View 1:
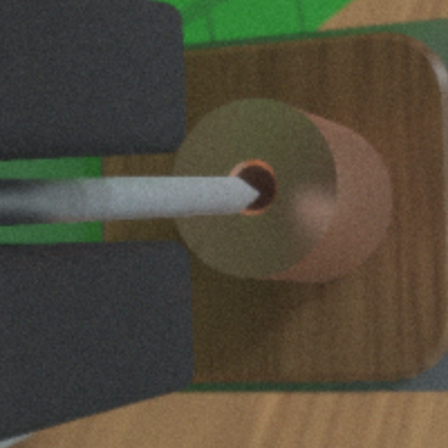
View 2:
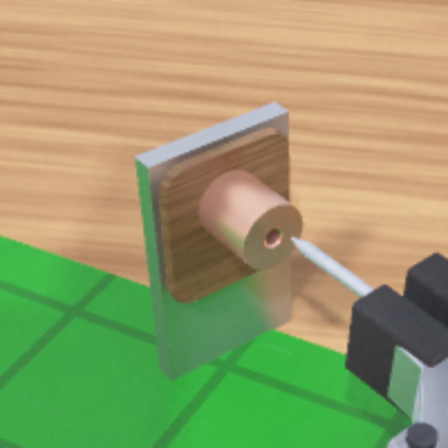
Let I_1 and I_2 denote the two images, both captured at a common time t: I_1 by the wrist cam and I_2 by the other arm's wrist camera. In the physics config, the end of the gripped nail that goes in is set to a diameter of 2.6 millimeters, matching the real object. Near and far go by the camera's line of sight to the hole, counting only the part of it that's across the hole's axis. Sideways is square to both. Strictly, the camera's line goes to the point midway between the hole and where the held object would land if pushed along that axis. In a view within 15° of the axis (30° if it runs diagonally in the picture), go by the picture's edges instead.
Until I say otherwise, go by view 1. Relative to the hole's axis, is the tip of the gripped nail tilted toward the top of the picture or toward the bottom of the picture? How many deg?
6 degrees up
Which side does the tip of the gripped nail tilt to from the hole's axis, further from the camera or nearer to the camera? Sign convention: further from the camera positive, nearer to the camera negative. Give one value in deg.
-3
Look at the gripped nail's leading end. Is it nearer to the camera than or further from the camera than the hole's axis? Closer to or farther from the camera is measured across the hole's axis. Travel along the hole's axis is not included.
nearer
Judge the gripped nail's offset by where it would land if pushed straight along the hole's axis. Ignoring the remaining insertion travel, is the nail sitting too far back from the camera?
No.
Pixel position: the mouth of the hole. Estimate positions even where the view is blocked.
(252, 187)
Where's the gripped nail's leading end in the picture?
(256, 194)
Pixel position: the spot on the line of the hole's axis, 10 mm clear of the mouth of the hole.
(197, 175)
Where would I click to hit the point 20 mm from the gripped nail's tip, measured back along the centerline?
(111, 198)
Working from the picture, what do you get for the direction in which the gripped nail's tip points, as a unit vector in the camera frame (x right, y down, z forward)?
[0.42, -0.01, 0.91]
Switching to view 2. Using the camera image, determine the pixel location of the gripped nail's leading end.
(291, 237)
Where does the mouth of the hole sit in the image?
(273, 237)
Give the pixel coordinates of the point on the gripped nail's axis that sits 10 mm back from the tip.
(329, 265)
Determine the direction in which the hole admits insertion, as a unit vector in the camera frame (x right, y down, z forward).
[-0.66, -0.50, 0.57]
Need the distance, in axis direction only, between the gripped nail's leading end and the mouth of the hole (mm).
4
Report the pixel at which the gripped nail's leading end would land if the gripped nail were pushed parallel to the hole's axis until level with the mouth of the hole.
(277, 227)
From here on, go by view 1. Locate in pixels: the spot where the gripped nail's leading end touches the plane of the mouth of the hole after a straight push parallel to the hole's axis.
(276, 198)
